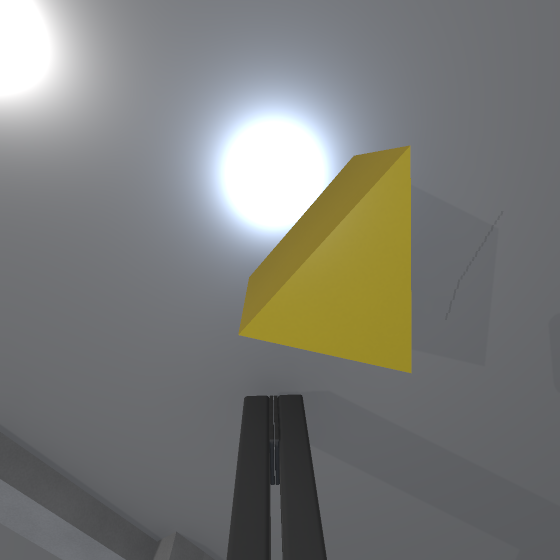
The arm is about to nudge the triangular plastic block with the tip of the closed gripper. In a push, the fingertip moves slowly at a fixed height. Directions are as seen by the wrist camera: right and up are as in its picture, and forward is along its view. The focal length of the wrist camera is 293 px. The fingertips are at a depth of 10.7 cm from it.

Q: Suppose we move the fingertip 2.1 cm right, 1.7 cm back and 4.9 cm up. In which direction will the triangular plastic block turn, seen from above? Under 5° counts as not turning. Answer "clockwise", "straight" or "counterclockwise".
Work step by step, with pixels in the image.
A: The push goes from (273, 416) to (340, 282).
In the image, it goes mostly up.
The center of mass is at (333, 268). Projected to the push's height, it's at (327, 260).
The push's line passes right of the center of mass.
Pushing up, right of the center of mass, turns it counterclockwise.
Answer: counterclockwise

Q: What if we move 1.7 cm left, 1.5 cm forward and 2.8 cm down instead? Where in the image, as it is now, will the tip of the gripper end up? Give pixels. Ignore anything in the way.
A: (233, 465)
